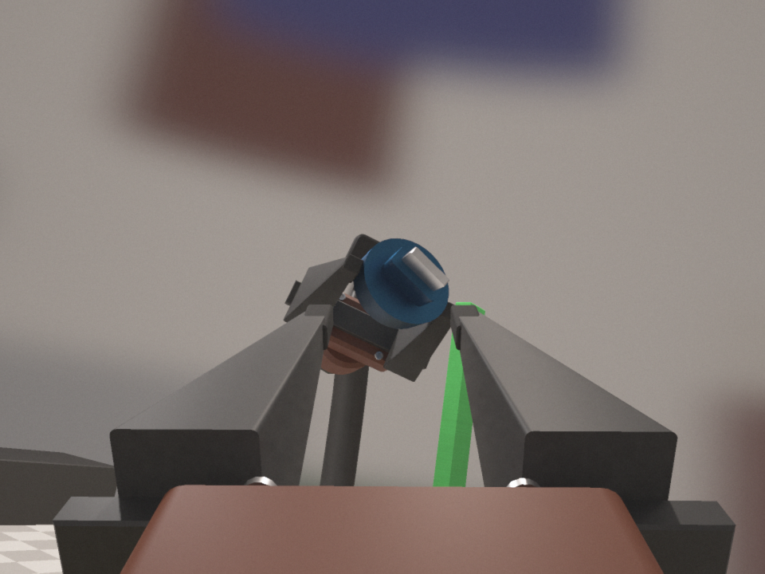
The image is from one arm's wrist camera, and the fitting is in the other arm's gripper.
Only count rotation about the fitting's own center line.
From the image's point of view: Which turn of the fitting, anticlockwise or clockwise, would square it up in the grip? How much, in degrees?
anticlockwise, 19°

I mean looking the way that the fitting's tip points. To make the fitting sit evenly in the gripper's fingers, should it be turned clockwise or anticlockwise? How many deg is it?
clockwise, 19°
